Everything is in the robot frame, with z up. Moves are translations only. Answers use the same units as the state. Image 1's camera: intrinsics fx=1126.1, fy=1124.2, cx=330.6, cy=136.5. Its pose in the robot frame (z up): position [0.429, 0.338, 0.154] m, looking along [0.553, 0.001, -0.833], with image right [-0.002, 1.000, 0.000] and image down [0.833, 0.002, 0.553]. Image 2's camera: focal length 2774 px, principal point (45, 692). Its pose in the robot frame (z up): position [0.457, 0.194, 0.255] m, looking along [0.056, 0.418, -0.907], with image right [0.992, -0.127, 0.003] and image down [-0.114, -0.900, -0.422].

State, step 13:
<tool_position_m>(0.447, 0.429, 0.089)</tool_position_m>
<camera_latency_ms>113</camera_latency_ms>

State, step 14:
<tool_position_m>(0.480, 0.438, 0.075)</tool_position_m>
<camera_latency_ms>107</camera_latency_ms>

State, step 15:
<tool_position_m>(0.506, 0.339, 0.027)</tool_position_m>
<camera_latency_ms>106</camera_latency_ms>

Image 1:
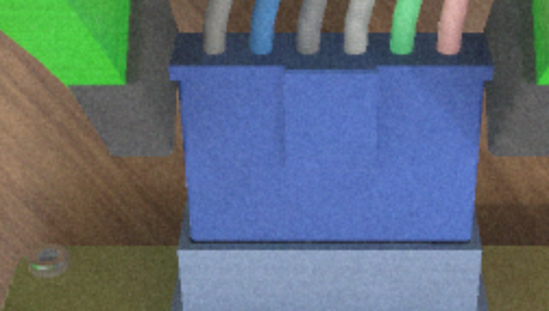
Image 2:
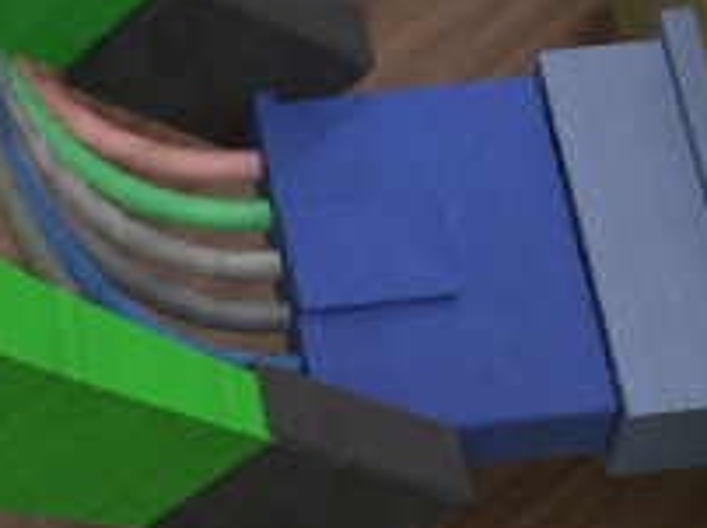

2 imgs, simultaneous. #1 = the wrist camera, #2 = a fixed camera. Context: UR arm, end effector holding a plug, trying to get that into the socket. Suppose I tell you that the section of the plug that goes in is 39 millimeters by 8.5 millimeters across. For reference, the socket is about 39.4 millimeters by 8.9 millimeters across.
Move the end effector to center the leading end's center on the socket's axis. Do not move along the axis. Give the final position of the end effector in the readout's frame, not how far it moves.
(0.506, 0.339, 0.027)
